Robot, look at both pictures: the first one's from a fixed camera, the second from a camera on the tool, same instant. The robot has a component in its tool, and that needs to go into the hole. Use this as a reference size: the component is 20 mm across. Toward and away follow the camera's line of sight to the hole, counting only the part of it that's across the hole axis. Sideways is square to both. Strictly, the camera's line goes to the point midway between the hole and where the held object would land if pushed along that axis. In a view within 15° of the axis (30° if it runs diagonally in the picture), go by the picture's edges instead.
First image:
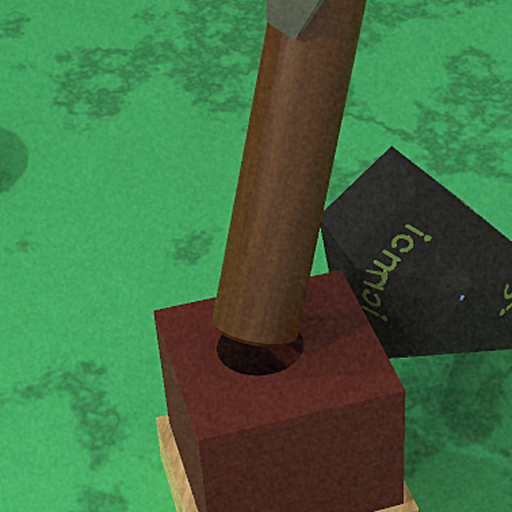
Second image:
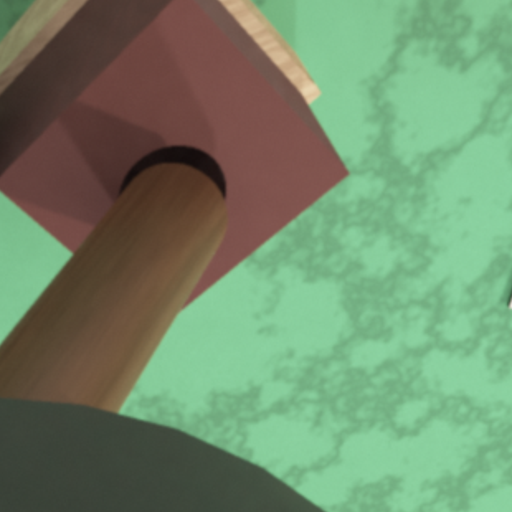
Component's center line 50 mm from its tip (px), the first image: [295, 120]
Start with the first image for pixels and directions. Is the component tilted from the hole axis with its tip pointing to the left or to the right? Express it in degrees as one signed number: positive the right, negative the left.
-15
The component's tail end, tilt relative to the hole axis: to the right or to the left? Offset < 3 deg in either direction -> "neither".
Right
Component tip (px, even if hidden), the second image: [175, 212]
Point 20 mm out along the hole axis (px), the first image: [255, 278]
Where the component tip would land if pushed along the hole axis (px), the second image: [172, 202]
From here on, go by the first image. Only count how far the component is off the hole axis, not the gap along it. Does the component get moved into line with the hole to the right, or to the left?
right
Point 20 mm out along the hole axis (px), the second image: [188, 251]
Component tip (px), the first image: [254, 332]
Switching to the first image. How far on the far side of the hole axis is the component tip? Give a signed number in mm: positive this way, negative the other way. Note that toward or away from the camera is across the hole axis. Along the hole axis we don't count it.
0
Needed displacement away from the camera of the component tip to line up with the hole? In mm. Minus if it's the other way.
0
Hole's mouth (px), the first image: [260, 346]
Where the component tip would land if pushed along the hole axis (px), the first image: [255, 345]
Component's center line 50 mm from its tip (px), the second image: [77, 353]
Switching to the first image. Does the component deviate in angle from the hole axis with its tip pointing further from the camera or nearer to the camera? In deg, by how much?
Nearer, 21 deg
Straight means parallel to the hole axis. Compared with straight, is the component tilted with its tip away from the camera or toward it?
It's tilted with its tip toward the camera.
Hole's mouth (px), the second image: [172, 196]
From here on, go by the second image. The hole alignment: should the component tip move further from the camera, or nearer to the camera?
Nearer
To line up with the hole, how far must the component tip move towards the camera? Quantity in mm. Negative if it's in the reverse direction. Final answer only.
1
